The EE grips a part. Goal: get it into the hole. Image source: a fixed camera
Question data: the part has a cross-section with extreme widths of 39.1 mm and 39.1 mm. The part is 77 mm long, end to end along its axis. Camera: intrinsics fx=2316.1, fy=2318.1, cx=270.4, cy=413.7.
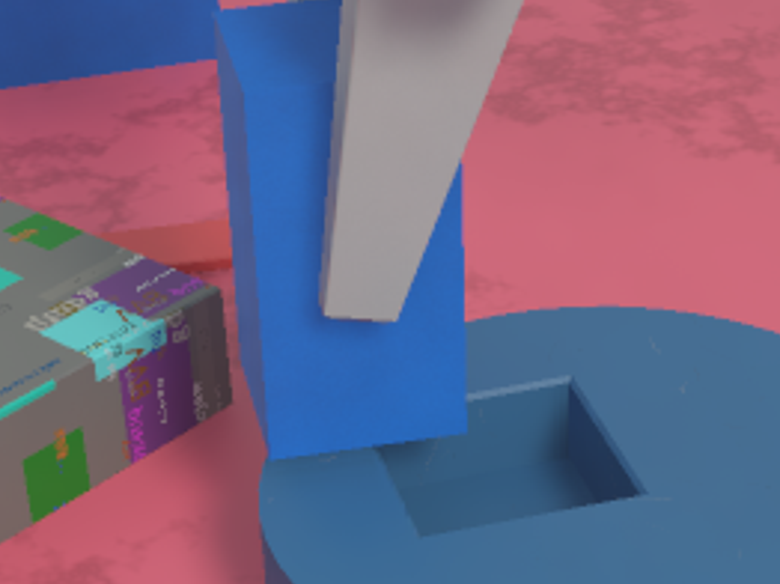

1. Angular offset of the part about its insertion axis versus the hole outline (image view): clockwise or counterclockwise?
clockwise

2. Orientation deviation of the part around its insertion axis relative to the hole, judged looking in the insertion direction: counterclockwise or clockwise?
clockwise

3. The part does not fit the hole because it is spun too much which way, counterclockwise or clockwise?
clockwise

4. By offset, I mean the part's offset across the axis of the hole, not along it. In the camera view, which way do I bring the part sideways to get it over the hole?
To the right

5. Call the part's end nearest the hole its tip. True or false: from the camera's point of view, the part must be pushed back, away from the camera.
False
